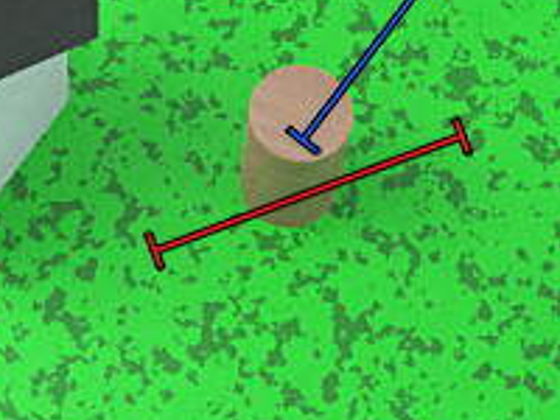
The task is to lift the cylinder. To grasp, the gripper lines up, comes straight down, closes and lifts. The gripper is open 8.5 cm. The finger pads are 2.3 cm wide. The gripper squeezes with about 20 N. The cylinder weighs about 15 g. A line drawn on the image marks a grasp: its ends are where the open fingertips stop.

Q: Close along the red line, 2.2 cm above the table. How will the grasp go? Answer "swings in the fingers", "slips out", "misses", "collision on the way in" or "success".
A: success
